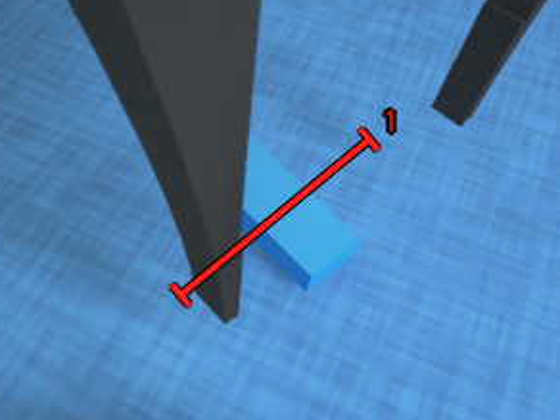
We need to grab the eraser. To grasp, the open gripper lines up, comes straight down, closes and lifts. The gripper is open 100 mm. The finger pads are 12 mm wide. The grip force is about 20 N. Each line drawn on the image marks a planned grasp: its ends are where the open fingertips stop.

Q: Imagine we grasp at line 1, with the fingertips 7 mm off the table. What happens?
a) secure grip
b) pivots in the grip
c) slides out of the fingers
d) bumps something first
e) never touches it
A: a
